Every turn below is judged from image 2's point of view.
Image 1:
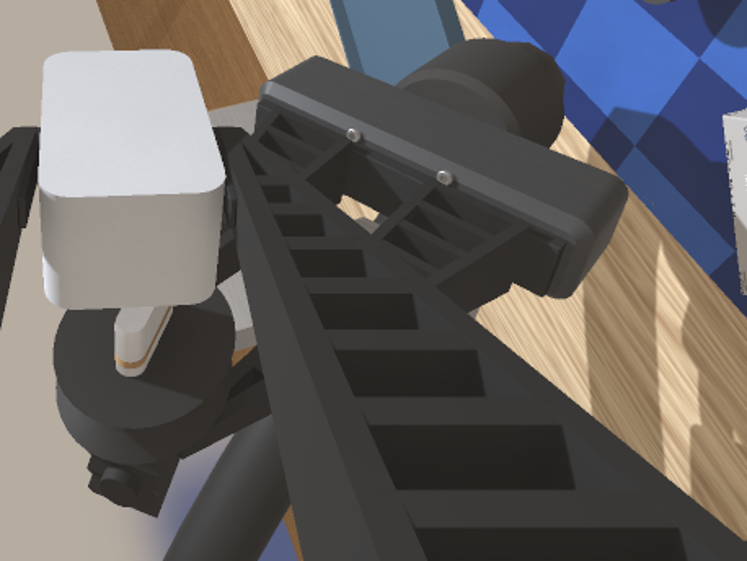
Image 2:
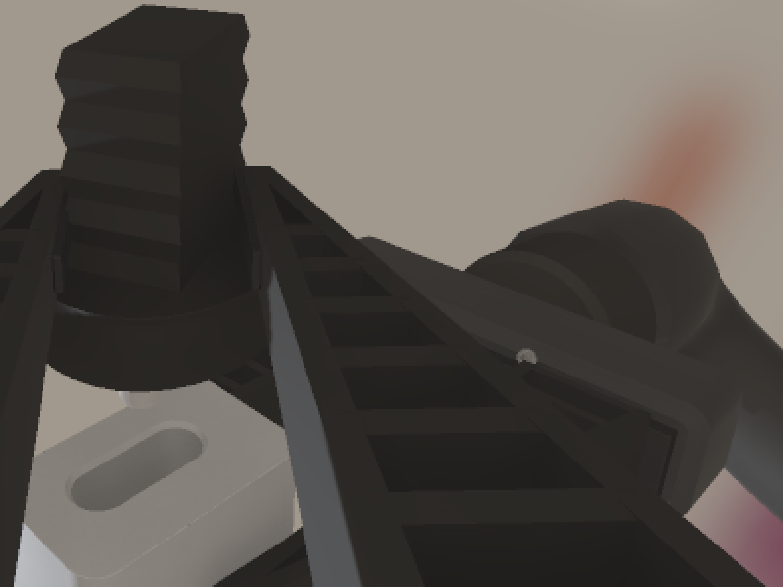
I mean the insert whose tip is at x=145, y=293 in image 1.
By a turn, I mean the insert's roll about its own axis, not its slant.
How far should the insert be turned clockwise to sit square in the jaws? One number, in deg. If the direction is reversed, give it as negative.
-23
